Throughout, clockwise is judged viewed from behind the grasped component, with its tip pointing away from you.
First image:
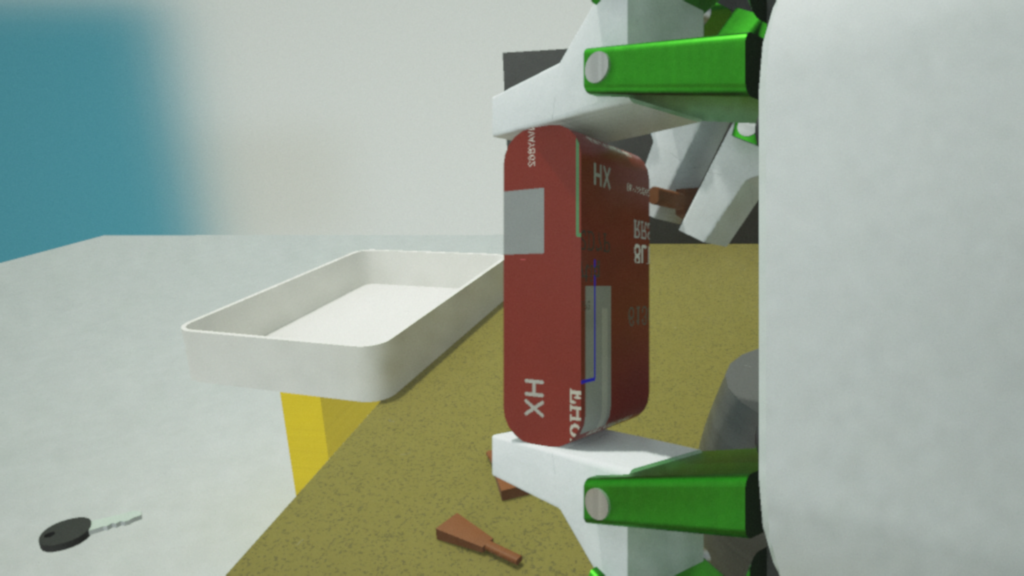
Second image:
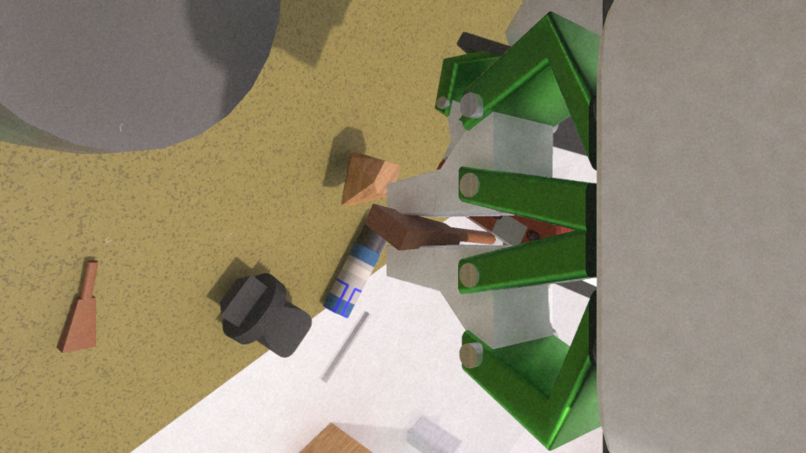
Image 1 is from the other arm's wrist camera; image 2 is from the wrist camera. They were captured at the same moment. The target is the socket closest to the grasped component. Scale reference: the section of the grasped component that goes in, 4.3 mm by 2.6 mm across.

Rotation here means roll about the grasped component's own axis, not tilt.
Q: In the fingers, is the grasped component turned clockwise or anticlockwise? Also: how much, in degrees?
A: 27 deg clockwise
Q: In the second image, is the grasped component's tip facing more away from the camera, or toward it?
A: away
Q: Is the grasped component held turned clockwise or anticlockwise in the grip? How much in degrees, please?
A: 27 deg clockwise
